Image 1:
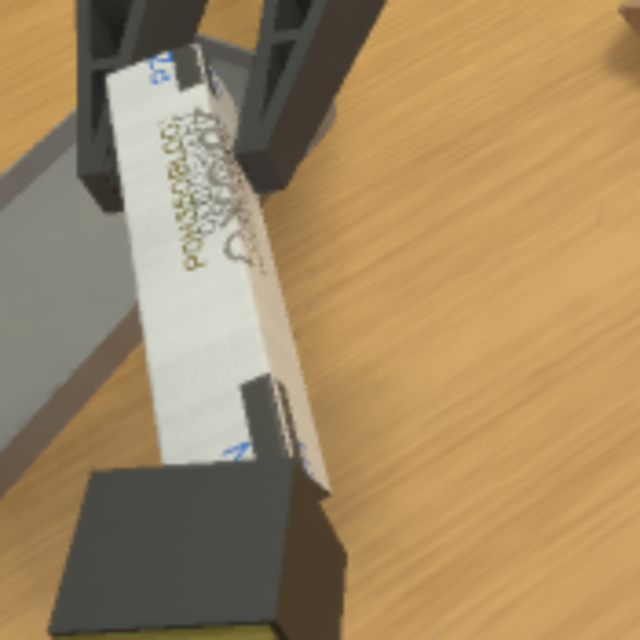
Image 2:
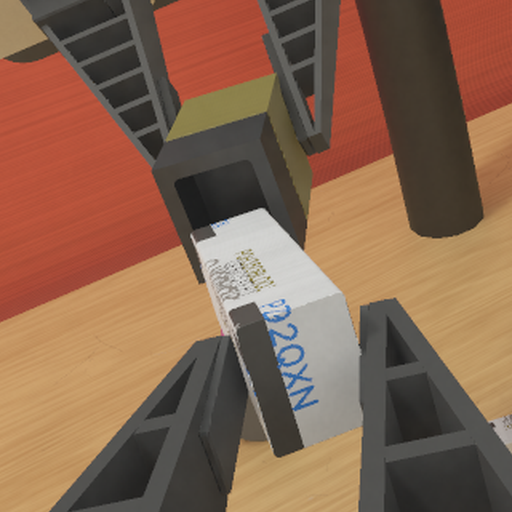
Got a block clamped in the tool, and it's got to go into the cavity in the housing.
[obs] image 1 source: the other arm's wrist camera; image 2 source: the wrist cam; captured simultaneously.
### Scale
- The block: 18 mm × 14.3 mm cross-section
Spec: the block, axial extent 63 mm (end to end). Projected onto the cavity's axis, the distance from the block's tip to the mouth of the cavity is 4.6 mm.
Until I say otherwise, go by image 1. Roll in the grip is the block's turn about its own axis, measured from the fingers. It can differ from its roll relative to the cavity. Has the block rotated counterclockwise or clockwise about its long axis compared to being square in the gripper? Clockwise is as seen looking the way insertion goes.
Counterclockwise
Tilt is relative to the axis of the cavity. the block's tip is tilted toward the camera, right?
no
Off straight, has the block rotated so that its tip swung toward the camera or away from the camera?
Away from the camera
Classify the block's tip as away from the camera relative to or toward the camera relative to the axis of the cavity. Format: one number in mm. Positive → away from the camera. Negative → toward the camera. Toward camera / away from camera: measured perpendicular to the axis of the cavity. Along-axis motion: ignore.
8.1
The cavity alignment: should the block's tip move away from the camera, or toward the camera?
Toward
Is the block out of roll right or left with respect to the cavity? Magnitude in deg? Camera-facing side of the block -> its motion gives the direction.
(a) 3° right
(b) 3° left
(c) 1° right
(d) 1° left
b
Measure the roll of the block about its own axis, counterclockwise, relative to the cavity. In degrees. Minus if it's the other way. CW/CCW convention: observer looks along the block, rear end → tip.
-3
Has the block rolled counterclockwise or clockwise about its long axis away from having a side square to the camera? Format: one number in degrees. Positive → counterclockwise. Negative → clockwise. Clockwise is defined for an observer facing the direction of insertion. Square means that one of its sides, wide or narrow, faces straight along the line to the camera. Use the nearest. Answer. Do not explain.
-15
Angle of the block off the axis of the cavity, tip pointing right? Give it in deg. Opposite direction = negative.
21
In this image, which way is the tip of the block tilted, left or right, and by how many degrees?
Right, 21 degrees
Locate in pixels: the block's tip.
(255, 504)
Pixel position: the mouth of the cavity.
(227, 515)
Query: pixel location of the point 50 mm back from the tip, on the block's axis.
(186, 156)
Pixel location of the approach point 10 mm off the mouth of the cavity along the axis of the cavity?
(242, 423)
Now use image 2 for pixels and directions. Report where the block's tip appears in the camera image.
(241, 264)
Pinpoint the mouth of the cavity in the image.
(228, 213)
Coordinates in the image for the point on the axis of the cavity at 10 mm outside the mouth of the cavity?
(221, 238)
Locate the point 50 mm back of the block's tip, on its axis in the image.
(290, 345)
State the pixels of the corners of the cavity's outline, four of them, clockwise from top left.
(172, 180), (249, 158), (283, 245), (208, 267)
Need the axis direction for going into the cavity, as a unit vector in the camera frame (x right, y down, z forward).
[-0.01, -0.37, 0.93]
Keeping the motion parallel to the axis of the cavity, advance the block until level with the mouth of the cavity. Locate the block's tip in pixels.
(244, 253)
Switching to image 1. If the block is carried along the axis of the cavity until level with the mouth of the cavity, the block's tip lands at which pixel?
(249, 547)
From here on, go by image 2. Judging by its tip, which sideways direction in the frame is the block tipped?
Left
